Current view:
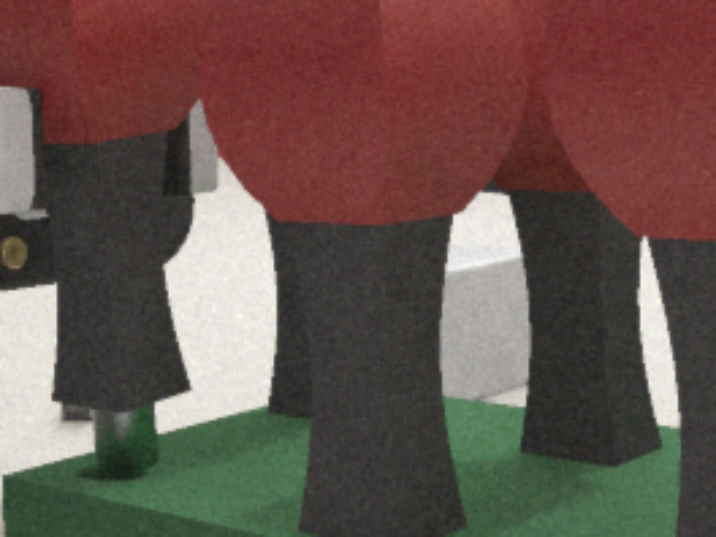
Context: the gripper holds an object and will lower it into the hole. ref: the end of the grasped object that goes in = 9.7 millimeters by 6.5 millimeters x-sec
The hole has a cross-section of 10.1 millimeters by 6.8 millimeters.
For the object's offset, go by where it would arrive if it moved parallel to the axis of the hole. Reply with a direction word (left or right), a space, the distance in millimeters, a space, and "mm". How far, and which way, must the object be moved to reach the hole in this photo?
left 2.4 mm
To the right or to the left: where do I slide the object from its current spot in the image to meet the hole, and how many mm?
To the left, 2.4 mm
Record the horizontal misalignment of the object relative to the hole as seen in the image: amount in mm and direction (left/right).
2.4 mm right
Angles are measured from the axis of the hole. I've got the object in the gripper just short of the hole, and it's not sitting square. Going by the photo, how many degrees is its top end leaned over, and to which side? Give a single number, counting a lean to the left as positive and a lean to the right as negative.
3°
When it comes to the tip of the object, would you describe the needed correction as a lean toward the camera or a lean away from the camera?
Toward
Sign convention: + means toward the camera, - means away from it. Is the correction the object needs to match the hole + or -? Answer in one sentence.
The correction is +.
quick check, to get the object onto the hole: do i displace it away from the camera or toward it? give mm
toward the camera, 3.6 mm
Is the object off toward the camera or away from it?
away
